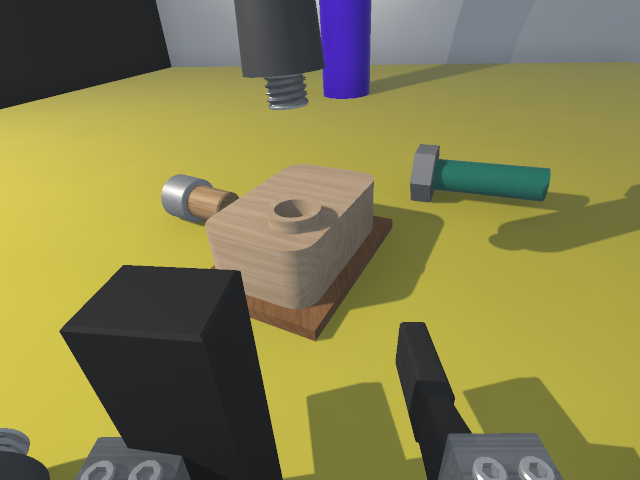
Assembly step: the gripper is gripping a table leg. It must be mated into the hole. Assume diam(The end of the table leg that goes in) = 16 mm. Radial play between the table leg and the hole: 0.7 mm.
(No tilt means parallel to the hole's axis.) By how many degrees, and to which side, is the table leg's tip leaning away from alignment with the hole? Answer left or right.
2 degrees, right
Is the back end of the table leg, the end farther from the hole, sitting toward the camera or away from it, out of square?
Away from it
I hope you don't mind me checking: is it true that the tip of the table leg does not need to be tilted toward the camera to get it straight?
Yes
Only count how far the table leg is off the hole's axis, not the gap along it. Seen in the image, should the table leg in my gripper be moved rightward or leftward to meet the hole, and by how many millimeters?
Leftward, 1.7 mm
